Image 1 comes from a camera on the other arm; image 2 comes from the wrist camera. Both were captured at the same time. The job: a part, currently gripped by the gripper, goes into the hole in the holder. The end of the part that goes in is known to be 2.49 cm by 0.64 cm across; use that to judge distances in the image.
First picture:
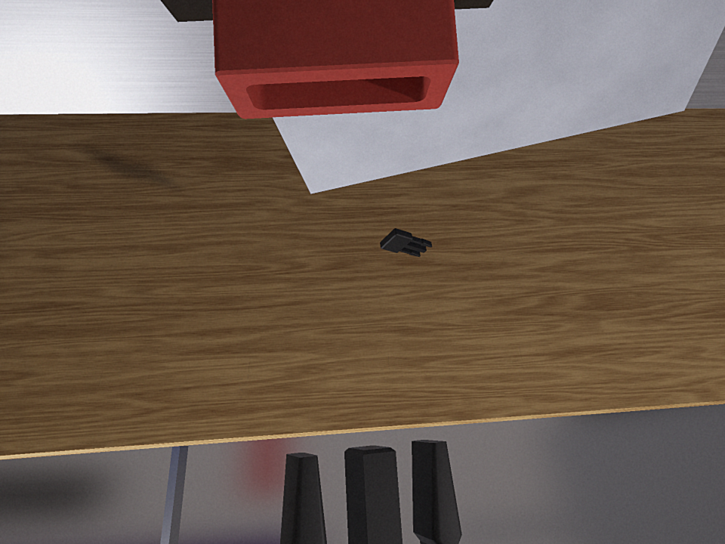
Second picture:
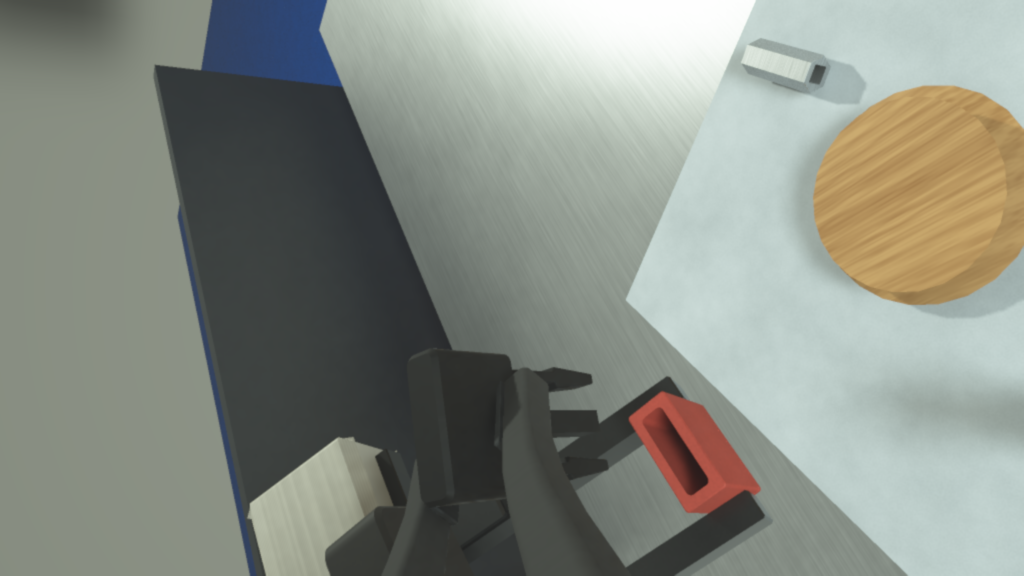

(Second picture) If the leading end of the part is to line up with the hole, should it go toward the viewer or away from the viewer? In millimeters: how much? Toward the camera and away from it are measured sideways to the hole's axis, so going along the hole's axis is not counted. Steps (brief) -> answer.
The second picture: tip at (589, 423), hole at (674, 450)
The first picture: tip at (369, 447), hole at (339, 93)
Let g be the gap along the axis, d the offset away from the second picture's camera, and s the offset downward in the second picture
s ≈ -2.2 mm
In the second picture it looks 20.0 mm out along the axis: 0.4 g + 0.92 d + 0.01 s = 20.0
In the first picture it looks 46.6 mm out along the axis: 0.89 g - 0.32 d - 0.32 s = 46.6
Solving: g = 51.4 mm, d = -0.6 mm
So: away, 0.6 mm

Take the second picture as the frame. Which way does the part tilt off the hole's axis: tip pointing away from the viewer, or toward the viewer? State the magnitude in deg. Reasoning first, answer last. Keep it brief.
Tip at (589, 423)
30 mm back along its center line: (498, 425)
If it were straight, that would be at (516, 407)
The difference has a component of 15.2 px away from the viewer
At about 3.95 px/mm, that's 15.2 / 3.95 = 3.8 mm
Its tail end leans asin(3.8 / 30) = 7° that way, so its tip points toward the viewer
So: toward, 7°

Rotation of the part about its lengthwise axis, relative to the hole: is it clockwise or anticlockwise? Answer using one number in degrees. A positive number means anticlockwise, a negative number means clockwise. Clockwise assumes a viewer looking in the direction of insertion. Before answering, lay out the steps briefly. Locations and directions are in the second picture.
Across its tip, its midline runs from (580, 376) to (598, 472)
Matched to the hole, that would run from (566, 385) to (613, 464)
So it's rolled about 25° clockwise
So: -25

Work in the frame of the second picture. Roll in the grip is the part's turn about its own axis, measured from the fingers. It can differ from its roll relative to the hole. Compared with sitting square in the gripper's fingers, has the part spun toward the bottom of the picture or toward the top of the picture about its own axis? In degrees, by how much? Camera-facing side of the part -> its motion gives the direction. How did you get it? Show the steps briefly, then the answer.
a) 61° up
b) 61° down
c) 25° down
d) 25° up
Across its tip, its midline runs from (580, 376) to (598, 472)
Square in the fingers, that would run from (566, 385) to (613, 464)
So it's rolled about 25° toward the bottom of the picture
So: c

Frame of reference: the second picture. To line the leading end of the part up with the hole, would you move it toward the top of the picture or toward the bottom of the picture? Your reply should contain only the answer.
down

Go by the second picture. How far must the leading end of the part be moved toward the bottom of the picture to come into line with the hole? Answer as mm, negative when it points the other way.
2.2

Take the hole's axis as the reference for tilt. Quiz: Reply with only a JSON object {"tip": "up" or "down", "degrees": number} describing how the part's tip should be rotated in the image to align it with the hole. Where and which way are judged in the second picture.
{"tip": "down", "degrees": 8}

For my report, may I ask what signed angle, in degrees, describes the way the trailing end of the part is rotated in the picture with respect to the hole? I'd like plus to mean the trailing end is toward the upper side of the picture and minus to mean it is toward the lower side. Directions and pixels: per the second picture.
-8°
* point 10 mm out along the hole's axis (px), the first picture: (343, 159)
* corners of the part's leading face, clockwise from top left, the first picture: (285, 454), (423, 439), (447, 441), (299, 457)
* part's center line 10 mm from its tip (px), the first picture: (373, 526)
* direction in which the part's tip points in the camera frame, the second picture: [0.69, 0.12, 0.71]
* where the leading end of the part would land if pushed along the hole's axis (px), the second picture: (677, 442)
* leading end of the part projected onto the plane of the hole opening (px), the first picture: (347, 99)

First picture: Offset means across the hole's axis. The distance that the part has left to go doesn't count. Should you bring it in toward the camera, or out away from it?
In toward the camera
